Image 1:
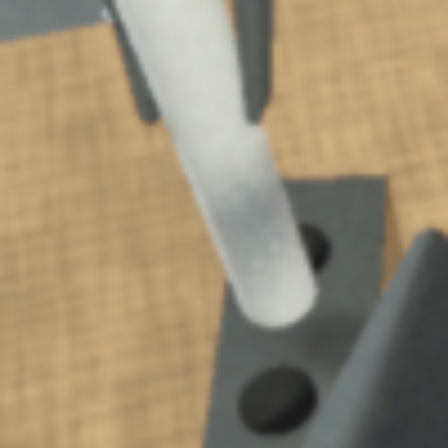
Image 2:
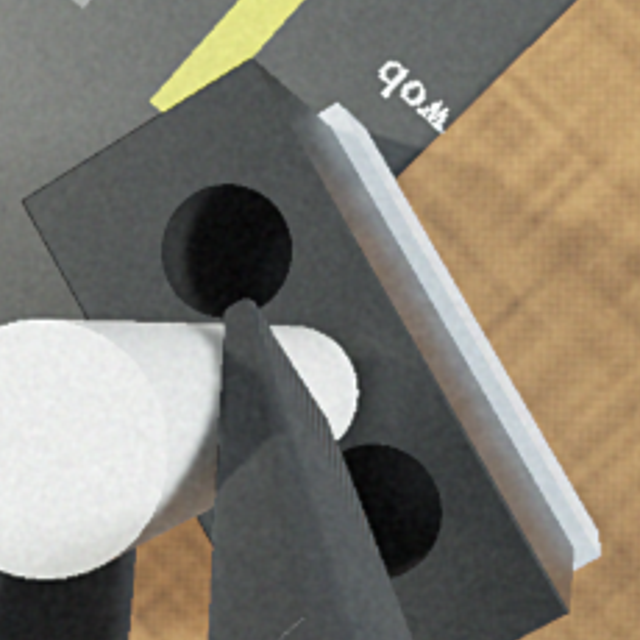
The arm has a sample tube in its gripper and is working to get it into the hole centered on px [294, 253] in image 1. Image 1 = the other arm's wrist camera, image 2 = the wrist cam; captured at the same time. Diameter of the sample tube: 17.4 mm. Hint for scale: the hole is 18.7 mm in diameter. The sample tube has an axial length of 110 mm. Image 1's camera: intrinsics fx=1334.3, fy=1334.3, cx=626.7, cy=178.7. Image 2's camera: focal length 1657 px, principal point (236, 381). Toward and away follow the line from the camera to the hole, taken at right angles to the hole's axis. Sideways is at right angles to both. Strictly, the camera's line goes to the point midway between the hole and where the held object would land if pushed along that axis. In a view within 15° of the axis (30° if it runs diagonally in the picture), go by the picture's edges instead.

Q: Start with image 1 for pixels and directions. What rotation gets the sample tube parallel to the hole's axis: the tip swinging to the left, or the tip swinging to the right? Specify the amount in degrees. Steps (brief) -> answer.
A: Tip at (279, 296)
50 mm back along its center line: (231, 167)
If it were straight, that would be at (234, 171)
The difference has a component of 1.5 px to the left
At about 4.98 px/mm, that's 1.5 / 4.98 = 0.3 mm
Its rear end leans asin(0.3 / 50) = 0° that way
=> 0 degrees

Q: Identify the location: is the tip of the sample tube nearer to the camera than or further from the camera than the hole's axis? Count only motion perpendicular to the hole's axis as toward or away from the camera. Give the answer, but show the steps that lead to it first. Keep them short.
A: Tip at (279, 296), hole at (294, 253)
Gap along the axis ≈ 10.2 mm
Pushed straight in, it lands at (286, 318)
Its miss has a component of 59.6 px nearer to the camera
Scale that way ≈ 3.33 px/mm
Offset = 59.6 / 3.33 = 17.9 mm
=> Nearer

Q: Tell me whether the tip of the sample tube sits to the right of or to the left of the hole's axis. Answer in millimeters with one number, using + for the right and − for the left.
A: -6.7

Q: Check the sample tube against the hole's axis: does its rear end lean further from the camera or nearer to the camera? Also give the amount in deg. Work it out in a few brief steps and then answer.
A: Tip at (279, 296)
50 mm back along its center line: (231, 167)
If it were straight, that would be at (234, 171)
The difference has a component of 4.7 px further from the camera
At about 3.72 px/mm, that's 4.7 / 3.72 = 1.3 mm
Its rear end leans asin(1.3 / 50) = 1° that way, so its tip points nearer to the camera
=> 1 degree further

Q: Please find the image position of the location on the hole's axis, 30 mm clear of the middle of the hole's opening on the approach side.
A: (271, 183)

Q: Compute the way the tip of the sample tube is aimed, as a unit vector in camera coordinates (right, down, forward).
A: [-0.01, 0.61, 0.79]

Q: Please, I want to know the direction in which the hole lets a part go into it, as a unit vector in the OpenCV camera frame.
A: [-0.02, 0.60, 0.80]

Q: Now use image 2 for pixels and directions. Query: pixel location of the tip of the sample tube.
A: (292, 392)

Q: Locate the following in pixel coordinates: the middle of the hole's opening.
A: (373, 512)

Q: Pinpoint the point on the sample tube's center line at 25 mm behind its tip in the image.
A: (259, 399)

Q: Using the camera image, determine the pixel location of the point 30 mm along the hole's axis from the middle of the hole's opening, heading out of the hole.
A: (341, 535)

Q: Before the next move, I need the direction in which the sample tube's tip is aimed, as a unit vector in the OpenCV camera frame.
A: [0.19, -0.03, 0.98]

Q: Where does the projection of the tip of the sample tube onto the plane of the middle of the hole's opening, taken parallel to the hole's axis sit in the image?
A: (305, 390)

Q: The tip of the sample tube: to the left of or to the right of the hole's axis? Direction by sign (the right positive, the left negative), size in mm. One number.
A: -9.5
